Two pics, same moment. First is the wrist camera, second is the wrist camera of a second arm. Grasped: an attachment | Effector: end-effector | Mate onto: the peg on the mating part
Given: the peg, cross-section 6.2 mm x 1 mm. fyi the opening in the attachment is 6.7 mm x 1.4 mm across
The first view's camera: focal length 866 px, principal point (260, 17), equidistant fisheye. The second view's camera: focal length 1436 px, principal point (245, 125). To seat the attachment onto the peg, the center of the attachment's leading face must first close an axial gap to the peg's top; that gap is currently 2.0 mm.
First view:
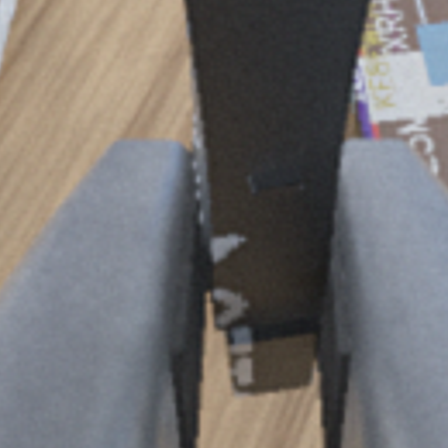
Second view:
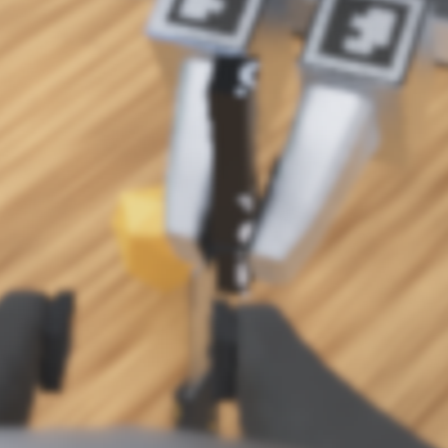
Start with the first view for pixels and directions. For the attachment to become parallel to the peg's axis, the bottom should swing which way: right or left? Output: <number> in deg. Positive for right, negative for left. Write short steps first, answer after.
Bottom at (260, 322)
30 mm back along its center line: (260, 30)
If it were straight, that would be at (211, 30)
The difference has a component of 49.1 px right
At about 25.47 px/mm, that's 49.1 / 25.47 = 1.9 mm
Its tail end leans asin(1.9 / 30) = 4° that way, so its bottom points left
=> +4
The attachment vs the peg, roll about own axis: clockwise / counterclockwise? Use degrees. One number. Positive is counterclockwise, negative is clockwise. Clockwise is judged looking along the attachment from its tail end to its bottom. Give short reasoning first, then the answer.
Across its bottom, its midline runs from (221, 327) to (298, 316)
Matched to the peg, that would run from (222, 314) to (298, 329)
So it's rolled about 21° counterclockwise
=> +21
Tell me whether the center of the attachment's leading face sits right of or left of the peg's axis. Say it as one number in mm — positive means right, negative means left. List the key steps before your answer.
Bottom at (260, 322), peg at (354, 347)
Gap along the axis ≈ 2.0 mm
Pushed straight on, it lands at (262, 332)
Its miss has a component of 91.8 px left
Scale that way ≈ 14.47 px/mm
Offset = 91.8 / 14.47 = 6.3 mm
=> -6.3
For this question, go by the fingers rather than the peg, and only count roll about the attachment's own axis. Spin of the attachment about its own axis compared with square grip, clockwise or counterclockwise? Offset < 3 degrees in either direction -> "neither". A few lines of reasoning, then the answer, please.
Across its bottom, its midline runs from (221, 327) to (298, 316)
Square in the fingers, that would run from (221, 321) to (299, 321)
So it's rolled about 9° counterclockwise
=> counterclockwise
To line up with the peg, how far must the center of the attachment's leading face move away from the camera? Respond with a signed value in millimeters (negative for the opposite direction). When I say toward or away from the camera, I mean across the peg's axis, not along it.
-1.5
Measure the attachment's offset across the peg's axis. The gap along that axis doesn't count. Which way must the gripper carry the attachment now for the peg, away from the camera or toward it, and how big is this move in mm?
Toward the camera, 1.5 mm.
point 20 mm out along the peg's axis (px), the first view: (366, 206)
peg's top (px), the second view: (202, 262)
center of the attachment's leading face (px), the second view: (237, 271)
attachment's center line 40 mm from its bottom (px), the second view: (232, 78)
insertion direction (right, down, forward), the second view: [-0.05, 0.73, 0.69]
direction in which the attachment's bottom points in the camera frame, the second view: [0.01, 0.74, 0.67]
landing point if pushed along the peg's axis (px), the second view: (237, 279)
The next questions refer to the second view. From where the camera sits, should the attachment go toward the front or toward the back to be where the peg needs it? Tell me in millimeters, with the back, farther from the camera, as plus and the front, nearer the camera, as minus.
+3.3 mm
